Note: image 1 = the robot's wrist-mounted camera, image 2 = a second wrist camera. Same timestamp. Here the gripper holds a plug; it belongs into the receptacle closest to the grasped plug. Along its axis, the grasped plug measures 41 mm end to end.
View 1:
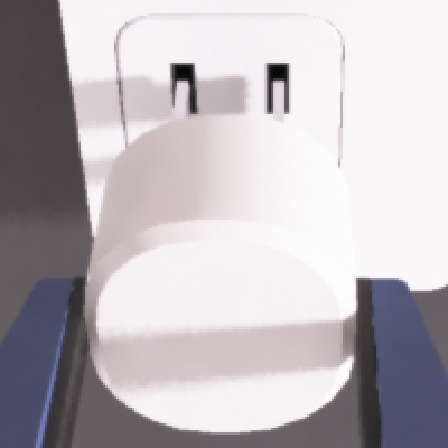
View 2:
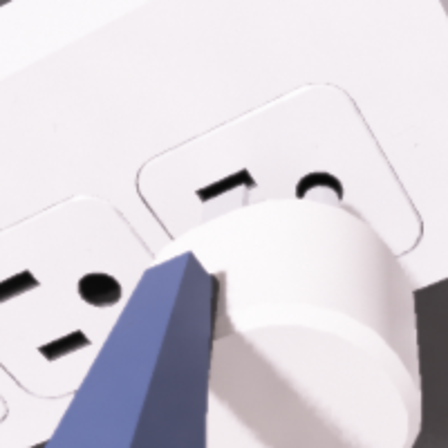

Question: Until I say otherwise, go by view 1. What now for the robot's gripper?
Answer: It's lined up and straight, so slide it straight in.

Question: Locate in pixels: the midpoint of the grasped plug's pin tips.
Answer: (233, 132)

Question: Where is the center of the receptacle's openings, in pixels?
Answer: (232, 120)

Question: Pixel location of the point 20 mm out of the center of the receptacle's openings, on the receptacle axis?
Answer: (226, 211)

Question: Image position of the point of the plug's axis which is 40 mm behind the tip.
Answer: (221, 337)

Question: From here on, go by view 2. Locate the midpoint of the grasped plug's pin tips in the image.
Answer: (283, 216)

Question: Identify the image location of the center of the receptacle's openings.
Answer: (282, 208)

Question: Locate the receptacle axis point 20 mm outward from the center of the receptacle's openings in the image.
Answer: (276, 299)

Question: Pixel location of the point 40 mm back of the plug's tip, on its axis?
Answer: (270, 420)

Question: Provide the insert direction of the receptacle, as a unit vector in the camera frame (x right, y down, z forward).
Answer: [0.00, -0.67, 0.74]

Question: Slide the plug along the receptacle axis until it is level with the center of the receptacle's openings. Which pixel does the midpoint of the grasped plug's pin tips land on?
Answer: (283, 206)

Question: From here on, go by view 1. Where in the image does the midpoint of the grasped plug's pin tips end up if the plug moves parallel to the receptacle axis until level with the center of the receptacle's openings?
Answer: (233, 123)
